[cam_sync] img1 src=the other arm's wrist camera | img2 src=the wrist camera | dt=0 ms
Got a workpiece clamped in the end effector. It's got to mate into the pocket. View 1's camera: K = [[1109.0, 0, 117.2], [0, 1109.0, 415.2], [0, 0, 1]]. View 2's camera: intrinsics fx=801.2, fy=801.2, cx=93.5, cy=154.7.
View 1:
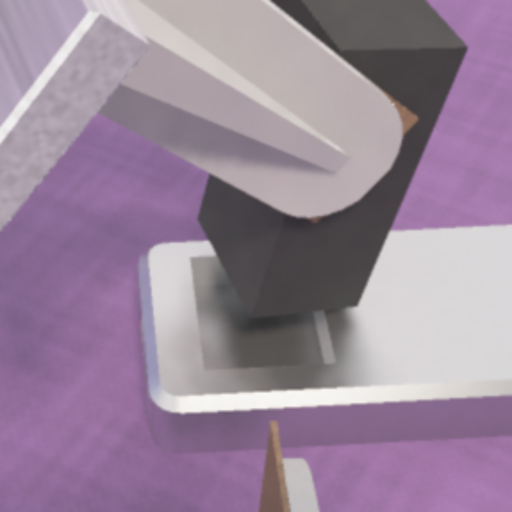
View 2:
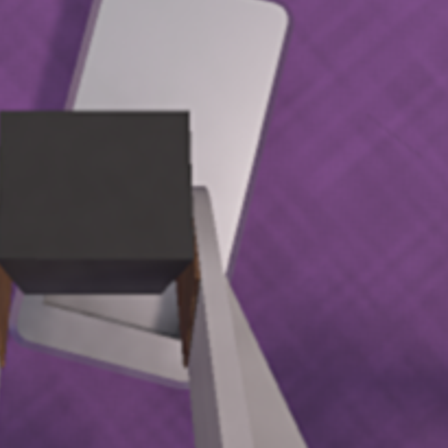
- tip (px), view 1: [275, 262]
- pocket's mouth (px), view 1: [259, 307]
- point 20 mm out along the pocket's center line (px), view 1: [268, 219]
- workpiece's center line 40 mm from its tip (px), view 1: [344, 59]
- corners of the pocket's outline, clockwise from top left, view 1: [189, 256], [310, 250], [336, 363], [204, 370]
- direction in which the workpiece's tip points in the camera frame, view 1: [-0.16, 0.66, 0.73]
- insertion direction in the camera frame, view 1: [0.03, 0.63, 0.77]
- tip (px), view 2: [92, 241]
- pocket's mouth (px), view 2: [125, 267]
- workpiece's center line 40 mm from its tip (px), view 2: [94, 197]
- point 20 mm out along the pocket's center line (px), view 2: [129, 275]
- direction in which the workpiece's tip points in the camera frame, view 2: [-0.01, 0.26, 0.97]
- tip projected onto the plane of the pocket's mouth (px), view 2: [92, 240]
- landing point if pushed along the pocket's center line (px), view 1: [273, 276]
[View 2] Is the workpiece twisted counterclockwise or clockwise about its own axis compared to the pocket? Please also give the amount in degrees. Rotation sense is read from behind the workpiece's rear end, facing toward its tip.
counterclockwise, 15 degrees
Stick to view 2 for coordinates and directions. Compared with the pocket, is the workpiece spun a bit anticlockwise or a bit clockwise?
anticlockwise
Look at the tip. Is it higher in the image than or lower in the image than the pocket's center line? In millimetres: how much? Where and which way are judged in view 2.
higher, 5.3 mm
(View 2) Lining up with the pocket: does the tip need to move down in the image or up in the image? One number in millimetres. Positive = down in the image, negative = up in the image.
5.3
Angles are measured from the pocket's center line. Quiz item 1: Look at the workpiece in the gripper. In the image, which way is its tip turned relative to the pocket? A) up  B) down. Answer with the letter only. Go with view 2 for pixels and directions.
B
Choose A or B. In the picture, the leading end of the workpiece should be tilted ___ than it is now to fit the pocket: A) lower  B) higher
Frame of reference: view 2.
B
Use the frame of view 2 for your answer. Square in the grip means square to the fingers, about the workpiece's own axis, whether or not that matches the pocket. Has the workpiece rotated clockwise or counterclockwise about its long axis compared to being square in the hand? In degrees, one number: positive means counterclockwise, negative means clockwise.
0
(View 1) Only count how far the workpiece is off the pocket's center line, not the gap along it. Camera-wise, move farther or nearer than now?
Nearer
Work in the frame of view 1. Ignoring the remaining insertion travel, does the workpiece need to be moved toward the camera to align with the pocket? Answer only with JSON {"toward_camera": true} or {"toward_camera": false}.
{"toward_camera": true}
